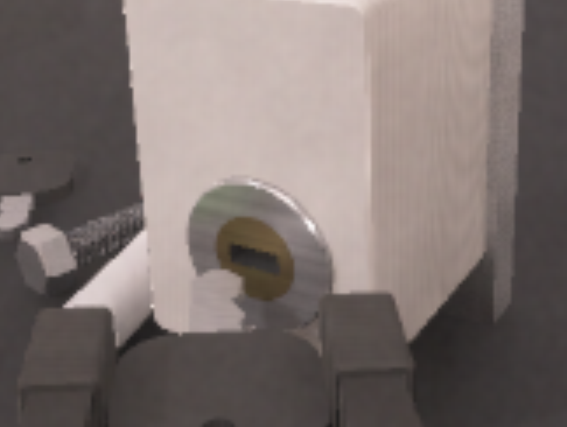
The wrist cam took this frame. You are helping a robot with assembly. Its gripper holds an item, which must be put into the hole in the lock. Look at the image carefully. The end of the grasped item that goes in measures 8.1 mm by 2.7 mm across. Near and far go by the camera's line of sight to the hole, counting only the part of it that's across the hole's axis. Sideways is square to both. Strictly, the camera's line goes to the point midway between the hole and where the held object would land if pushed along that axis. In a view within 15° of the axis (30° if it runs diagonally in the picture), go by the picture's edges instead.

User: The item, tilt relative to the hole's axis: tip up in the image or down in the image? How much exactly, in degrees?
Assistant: 22 degrees up
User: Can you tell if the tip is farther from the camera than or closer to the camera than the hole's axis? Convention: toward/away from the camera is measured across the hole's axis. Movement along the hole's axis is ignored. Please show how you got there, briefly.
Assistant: Tip at [218, 277], hole at [254, 258]
Gap along the axis ≈ 5.5 mm
Pushed straight in, it lands at [238, 261]
Its miss has a component of 14.1 px farther from the camera
Scale that way ≈ 4.79 px/mm
Offset = 14.1 / 4.79 = 2.9 mm
So: Farther
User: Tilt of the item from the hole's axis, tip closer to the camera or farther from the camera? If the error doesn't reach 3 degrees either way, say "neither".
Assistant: Farther
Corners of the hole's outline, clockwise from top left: [229, 242], [278, 255], [279, 275], [230, 262]
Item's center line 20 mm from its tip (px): [219, 351]
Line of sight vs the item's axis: 29 degrees
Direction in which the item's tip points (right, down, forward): [0.01, -0.36, 0.93]
